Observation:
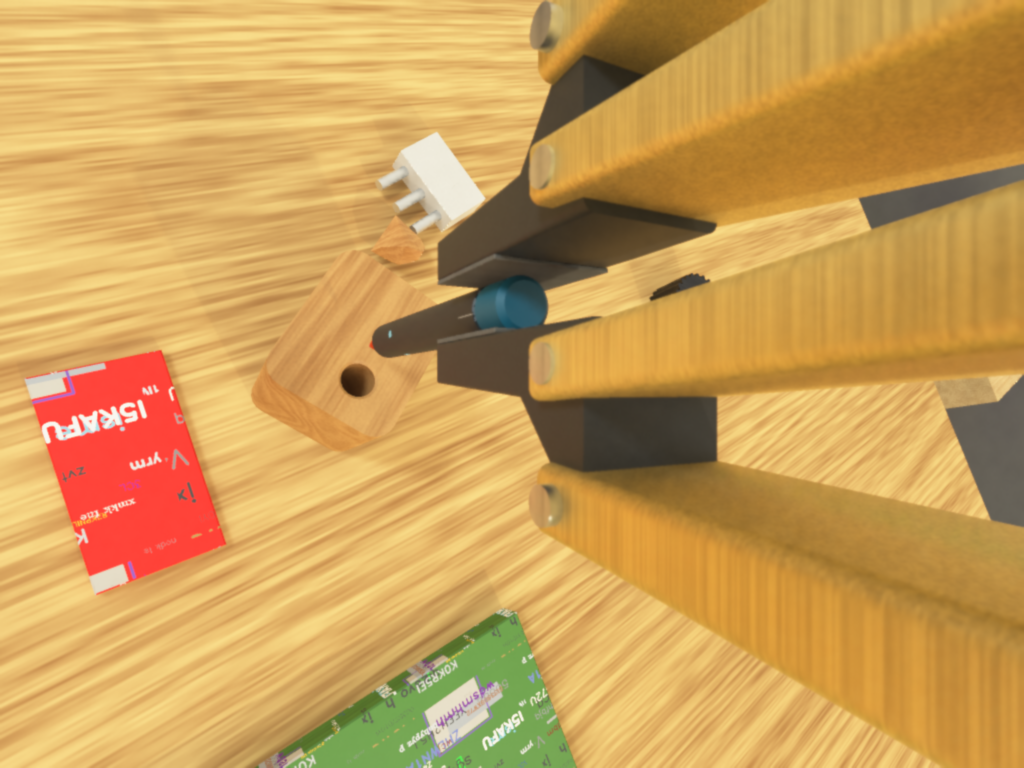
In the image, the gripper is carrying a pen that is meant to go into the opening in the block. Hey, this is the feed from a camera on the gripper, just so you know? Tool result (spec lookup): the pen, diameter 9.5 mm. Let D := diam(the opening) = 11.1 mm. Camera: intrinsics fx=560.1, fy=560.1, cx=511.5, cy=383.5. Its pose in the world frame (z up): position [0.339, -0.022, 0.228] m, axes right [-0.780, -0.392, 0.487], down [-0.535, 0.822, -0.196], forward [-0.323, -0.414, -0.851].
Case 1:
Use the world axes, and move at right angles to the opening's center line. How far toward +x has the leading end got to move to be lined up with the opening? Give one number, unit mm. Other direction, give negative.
-3.5
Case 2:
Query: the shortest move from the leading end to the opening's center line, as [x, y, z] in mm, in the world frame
[-3.5, 8.0, 0.0]
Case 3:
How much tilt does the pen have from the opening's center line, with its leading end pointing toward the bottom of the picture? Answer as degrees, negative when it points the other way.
-11.1
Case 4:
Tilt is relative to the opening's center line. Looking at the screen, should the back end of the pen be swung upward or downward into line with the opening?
upward
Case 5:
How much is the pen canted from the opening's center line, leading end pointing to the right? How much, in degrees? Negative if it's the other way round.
0.6
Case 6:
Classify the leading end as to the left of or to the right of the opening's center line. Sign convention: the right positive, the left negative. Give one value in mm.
0.5
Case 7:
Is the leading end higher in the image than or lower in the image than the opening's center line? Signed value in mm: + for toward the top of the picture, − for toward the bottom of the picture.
8.7
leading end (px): [370, 345]
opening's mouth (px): [358, 379]
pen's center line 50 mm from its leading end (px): [423, 331]
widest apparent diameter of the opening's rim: 35 px
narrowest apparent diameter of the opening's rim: 33 px
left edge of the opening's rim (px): [341, 377]
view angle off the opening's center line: 18.6 degrees
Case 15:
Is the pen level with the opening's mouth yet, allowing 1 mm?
no
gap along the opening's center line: 10.2 mm
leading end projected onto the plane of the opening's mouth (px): [361, 353]
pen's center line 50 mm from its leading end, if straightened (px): [428, 291]
